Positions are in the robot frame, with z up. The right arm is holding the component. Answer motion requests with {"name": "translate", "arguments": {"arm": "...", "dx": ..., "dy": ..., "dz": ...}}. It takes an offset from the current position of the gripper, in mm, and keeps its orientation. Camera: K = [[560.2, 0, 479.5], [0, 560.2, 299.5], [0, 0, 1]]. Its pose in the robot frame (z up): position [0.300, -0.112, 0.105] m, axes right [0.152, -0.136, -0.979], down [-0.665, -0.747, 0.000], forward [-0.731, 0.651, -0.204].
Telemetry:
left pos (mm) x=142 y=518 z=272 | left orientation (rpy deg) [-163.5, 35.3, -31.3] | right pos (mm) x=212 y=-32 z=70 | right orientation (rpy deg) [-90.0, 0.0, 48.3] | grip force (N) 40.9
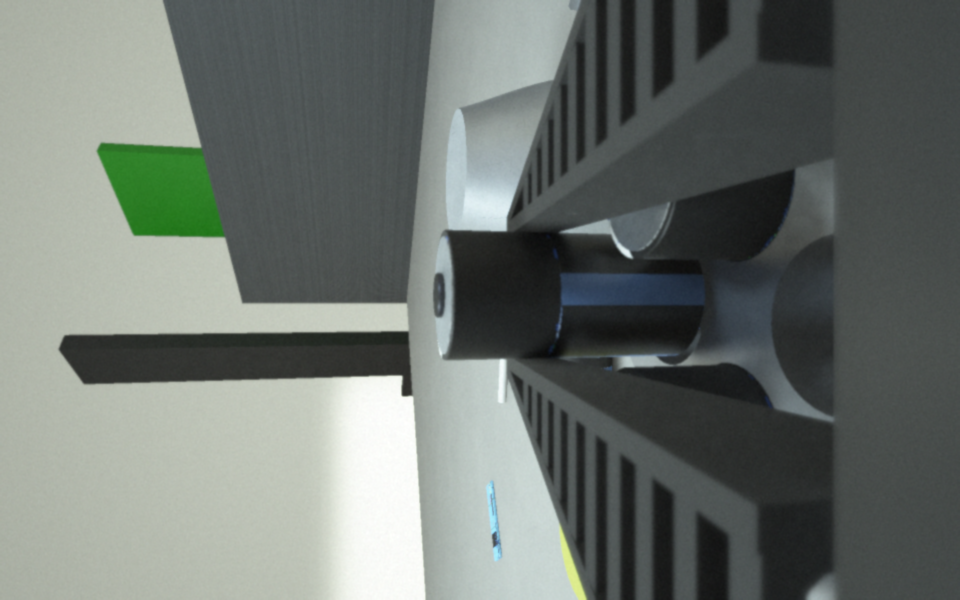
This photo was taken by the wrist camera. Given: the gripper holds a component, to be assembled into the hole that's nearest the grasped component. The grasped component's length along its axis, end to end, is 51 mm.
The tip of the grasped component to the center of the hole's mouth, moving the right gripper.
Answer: {"name": "translate", "arguments": {"arm": "right", "dx": -3, "dy": 0, "dz": -1}}
